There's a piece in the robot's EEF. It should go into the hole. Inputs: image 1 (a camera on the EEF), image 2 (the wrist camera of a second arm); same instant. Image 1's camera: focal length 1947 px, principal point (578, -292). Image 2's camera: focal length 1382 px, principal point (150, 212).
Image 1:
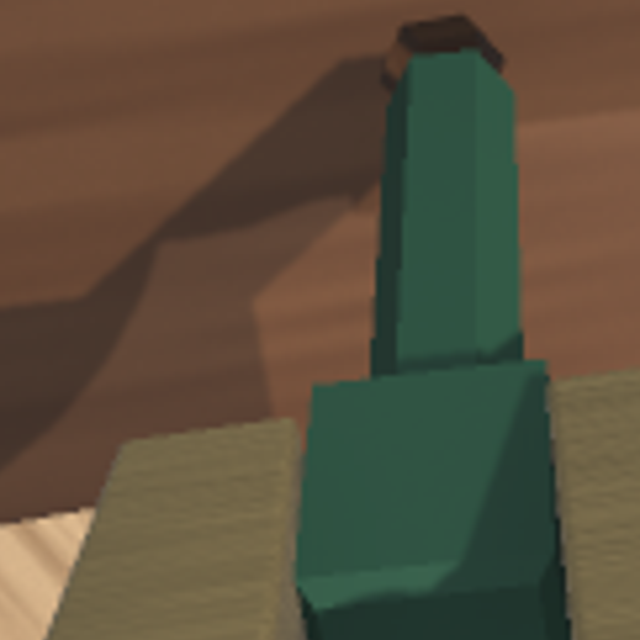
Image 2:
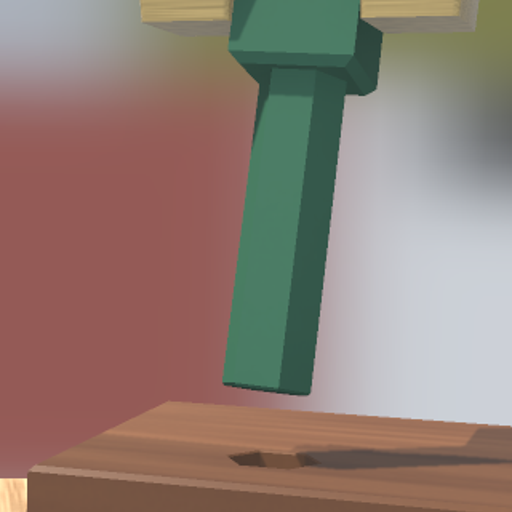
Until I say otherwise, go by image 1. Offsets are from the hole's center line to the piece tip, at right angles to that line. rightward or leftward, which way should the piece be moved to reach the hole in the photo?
leftward

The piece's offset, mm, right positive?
0.6 mm

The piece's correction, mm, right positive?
-0.6 mm

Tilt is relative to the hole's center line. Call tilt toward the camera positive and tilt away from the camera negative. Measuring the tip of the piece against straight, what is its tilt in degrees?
+11°

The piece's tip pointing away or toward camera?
toward

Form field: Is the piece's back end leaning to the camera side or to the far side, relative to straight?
The back end leans 11° to the far side.

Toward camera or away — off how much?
1.2 mm toward the camera.

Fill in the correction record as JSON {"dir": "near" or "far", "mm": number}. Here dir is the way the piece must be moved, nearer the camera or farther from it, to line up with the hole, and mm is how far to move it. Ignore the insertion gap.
{"dir": "far", "mm": 1.2}

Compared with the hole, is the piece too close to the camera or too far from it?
Too close
